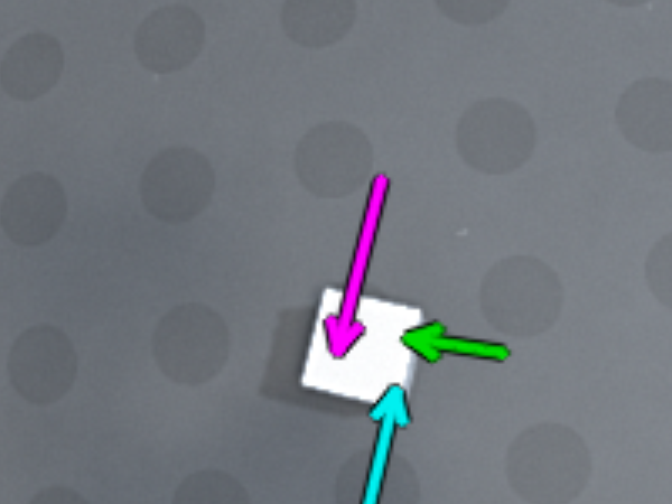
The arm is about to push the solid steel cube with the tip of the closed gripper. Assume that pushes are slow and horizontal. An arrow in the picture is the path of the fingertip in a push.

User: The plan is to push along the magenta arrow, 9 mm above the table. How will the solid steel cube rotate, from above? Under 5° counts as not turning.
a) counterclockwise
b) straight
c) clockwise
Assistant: a
